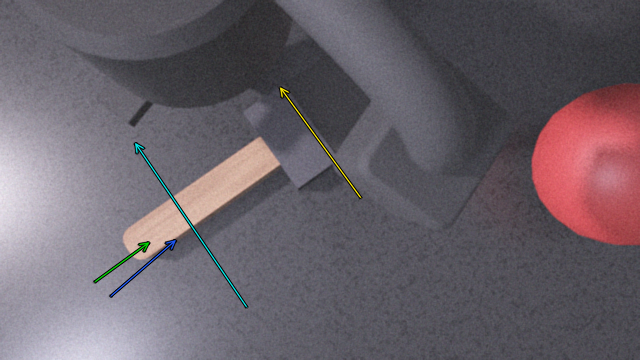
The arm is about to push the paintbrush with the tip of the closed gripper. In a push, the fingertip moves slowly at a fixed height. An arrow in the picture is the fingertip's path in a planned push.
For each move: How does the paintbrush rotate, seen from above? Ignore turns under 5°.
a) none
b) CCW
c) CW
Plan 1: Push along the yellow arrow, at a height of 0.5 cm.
b
